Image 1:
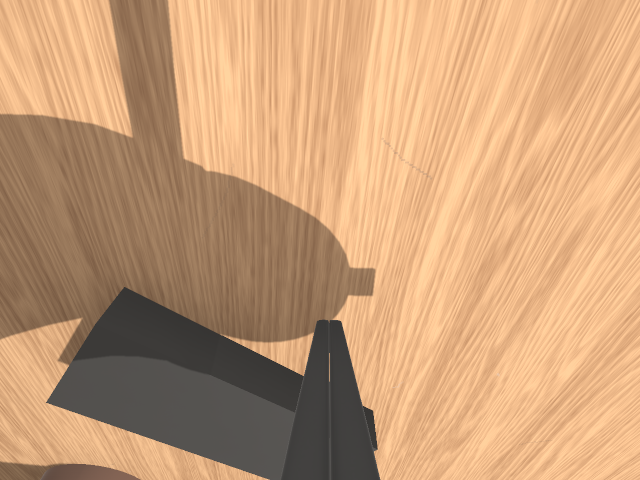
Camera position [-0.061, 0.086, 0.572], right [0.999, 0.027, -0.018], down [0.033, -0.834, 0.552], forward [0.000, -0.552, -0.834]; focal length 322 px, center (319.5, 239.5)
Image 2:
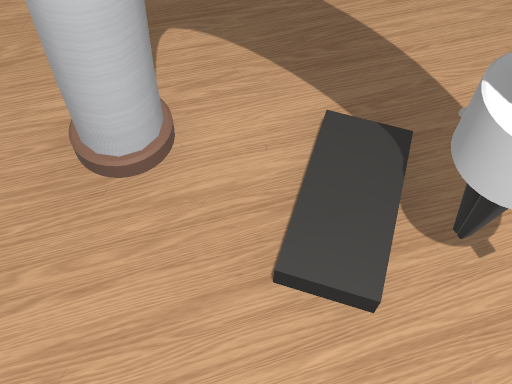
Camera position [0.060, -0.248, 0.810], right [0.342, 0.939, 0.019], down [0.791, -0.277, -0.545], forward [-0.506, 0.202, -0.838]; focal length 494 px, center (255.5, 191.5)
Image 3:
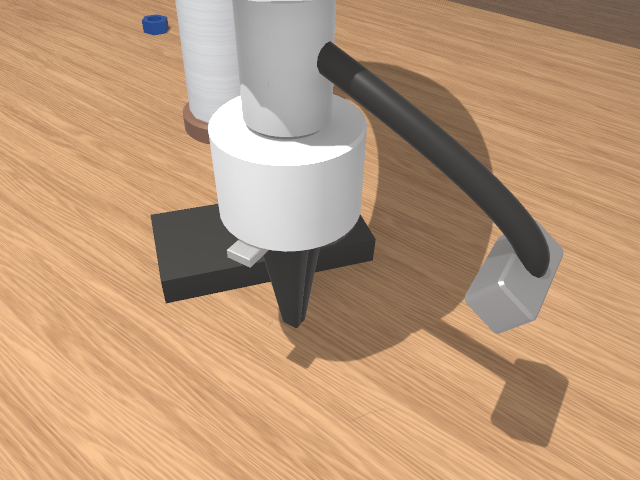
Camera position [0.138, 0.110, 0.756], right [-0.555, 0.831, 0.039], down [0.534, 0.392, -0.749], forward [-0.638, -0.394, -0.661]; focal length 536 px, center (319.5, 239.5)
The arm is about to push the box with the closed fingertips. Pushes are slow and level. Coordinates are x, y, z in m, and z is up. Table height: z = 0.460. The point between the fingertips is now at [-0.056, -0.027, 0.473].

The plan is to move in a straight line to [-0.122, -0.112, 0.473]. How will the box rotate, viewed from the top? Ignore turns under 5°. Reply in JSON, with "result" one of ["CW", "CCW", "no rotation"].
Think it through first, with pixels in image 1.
The push goes from [328, 326] to [212, 421].
In image 1, it goes mostly left.
The center of mass is at [227, 407].
The push's line passes through the center of mass.
Pushing left, through the center of mass, slides it with almost no turn.
Answer: {"result": "no rotation"}

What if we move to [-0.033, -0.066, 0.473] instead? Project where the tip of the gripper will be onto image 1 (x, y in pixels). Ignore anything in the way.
[369, 380]

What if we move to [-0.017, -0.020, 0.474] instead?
[416, 321]
